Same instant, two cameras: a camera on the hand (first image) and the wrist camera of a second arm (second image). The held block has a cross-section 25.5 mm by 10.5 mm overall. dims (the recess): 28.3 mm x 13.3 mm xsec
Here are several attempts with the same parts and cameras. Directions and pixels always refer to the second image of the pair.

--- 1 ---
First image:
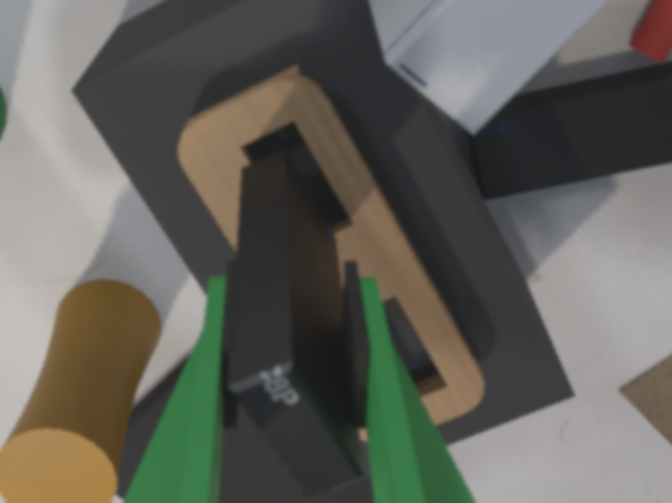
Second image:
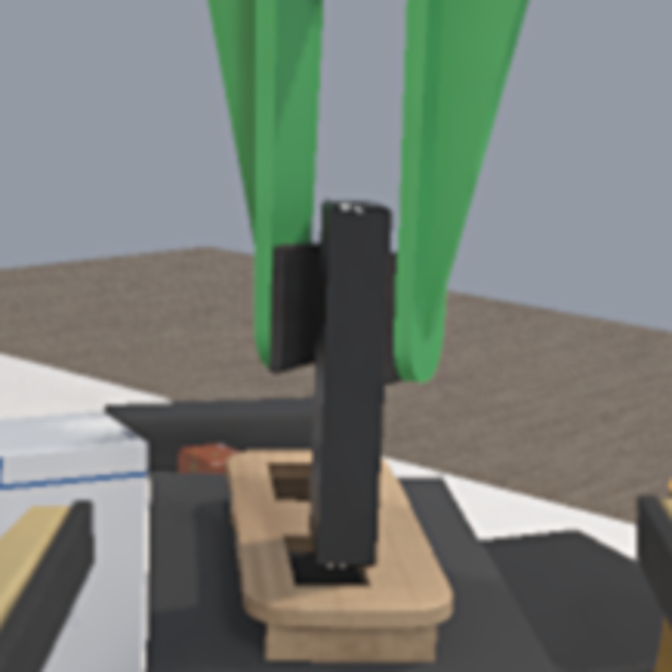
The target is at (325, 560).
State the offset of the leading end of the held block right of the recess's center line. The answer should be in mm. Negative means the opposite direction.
+2.8
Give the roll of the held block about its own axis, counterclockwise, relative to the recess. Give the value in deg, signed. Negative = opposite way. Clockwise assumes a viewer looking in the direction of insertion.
-2
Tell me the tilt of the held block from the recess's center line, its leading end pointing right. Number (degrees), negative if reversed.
0

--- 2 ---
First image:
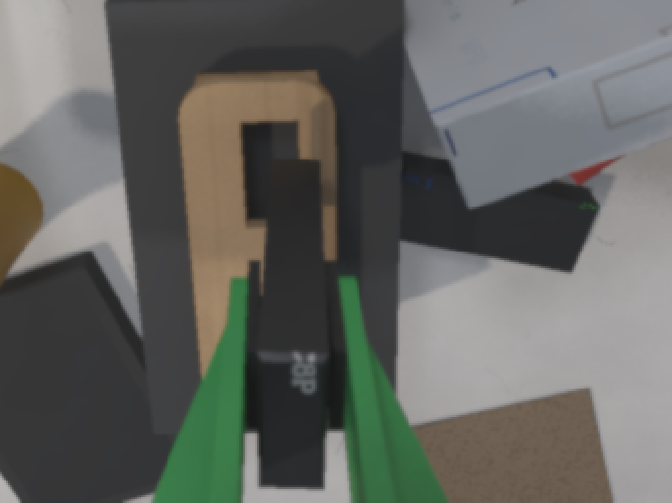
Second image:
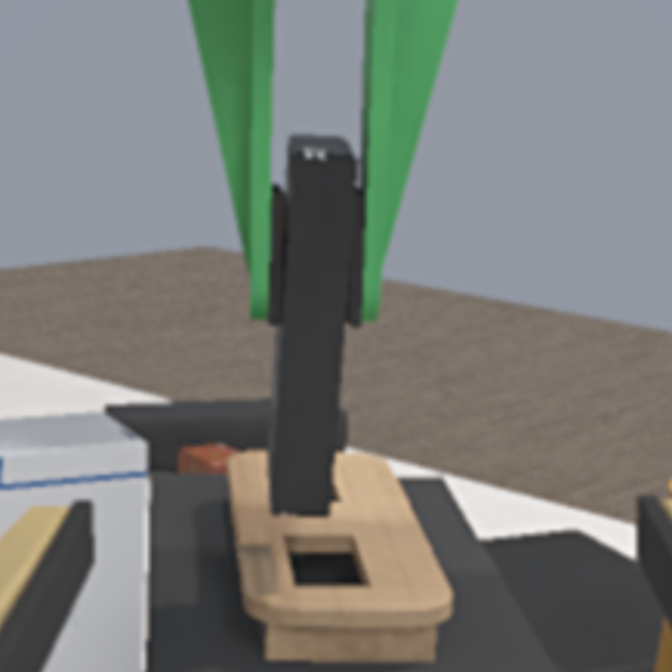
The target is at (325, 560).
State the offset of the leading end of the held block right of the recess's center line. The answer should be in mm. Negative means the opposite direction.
-5.5
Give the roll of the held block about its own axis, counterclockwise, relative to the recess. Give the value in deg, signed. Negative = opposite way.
-2
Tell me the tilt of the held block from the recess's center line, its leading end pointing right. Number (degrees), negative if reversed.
-1

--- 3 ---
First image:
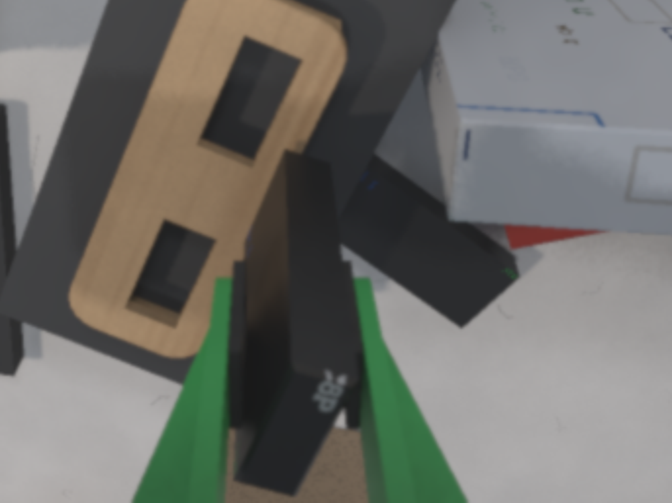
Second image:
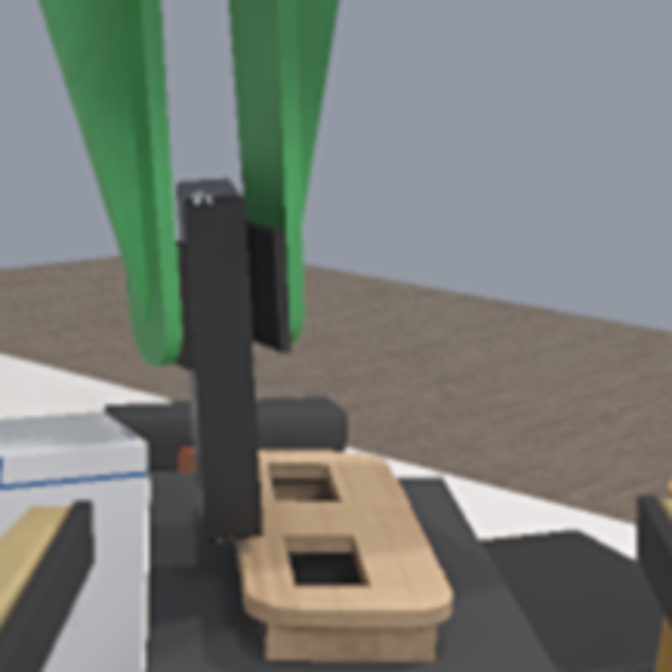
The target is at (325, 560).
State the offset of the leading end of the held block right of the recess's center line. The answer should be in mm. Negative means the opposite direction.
-17.7
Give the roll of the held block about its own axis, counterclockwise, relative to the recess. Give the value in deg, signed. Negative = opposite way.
+2
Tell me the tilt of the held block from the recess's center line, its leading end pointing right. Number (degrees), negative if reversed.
+5
